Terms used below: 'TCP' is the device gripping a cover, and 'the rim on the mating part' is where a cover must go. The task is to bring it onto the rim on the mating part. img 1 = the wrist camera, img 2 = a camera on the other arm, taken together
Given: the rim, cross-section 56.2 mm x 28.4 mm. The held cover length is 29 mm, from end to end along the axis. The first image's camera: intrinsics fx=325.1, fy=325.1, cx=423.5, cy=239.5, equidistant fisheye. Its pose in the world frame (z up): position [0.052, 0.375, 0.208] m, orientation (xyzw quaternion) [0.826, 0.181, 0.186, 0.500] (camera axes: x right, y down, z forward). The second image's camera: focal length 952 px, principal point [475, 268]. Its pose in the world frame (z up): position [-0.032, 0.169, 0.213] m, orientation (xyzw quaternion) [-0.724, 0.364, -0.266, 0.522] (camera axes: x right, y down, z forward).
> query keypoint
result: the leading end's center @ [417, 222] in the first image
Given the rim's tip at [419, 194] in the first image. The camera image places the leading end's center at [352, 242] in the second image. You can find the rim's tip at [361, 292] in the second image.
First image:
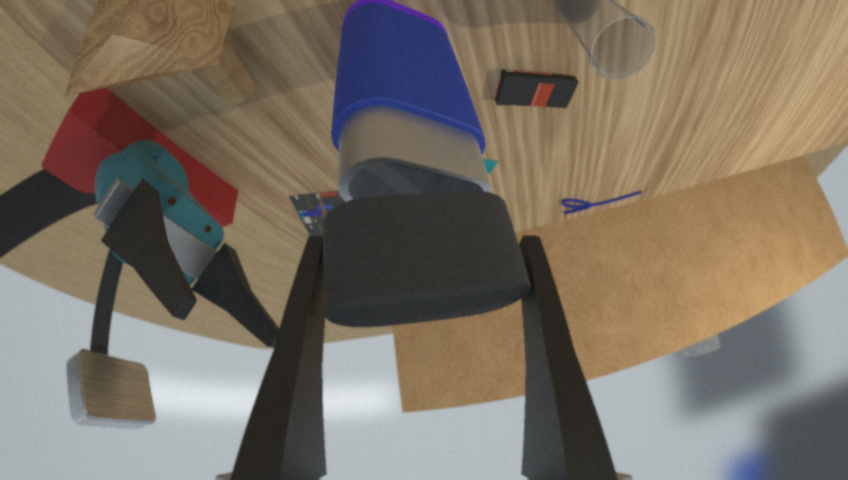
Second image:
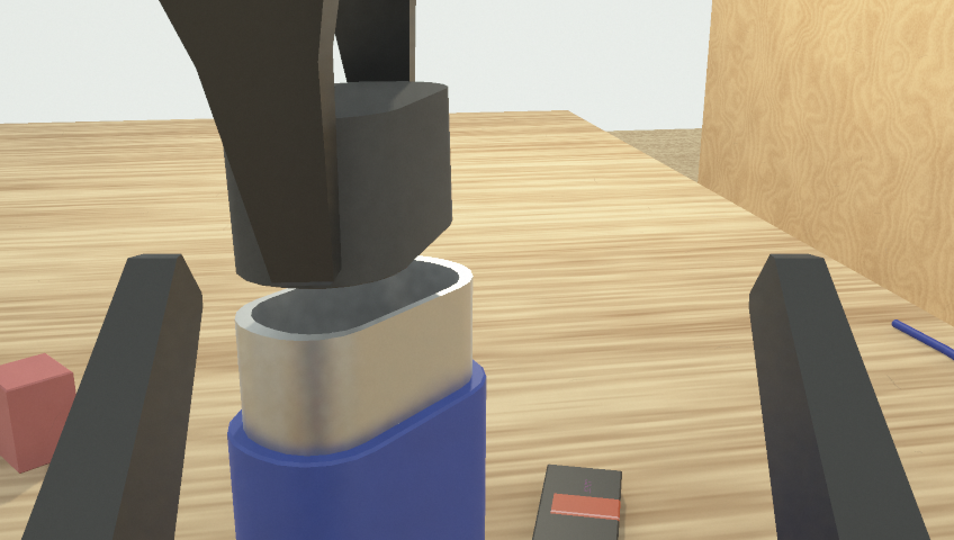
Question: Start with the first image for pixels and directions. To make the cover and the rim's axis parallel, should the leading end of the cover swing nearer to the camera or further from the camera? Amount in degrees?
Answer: 2 degrees nearer
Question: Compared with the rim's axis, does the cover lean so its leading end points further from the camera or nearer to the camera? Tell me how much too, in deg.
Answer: 2 degrees further
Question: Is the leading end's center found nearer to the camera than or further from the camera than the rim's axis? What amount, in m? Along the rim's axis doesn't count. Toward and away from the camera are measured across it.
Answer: 0.001 m nearer
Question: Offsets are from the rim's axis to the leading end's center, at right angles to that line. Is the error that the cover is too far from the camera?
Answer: No
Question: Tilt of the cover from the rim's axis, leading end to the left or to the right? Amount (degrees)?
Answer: 1 degree left
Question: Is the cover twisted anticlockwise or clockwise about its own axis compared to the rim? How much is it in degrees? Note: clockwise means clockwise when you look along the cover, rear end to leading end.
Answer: 23 degrees anticlockwise
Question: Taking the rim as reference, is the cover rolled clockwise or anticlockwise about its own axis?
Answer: Anticlockwise
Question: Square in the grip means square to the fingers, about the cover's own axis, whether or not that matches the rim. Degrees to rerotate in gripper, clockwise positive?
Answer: -6°
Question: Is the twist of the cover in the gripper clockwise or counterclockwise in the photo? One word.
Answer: clockwise
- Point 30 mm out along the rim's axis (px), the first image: [431, 276]
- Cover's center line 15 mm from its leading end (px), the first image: [423, 264]
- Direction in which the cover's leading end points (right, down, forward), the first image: [-0.15, -0.88, 0.46]
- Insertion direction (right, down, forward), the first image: [-0.13, -0.89, 0.43]
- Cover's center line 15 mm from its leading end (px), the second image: [348, 169]
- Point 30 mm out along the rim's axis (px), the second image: [356, 149]
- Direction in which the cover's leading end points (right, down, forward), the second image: [0.03, 0.96, 0.29]
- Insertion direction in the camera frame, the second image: [-0.01, 0.95, 0.31]
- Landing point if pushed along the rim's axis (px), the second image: [354, 296]
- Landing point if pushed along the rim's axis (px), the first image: [413, 193]
